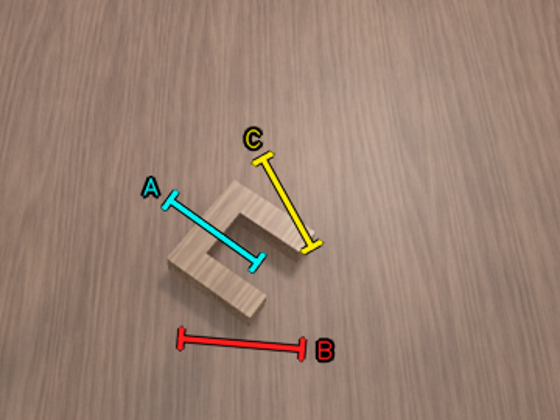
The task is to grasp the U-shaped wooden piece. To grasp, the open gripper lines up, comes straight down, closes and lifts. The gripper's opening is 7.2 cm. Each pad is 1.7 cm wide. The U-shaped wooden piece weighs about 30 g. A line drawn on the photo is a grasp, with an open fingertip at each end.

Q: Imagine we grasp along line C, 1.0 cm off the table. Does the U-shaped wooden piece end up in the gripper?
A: No
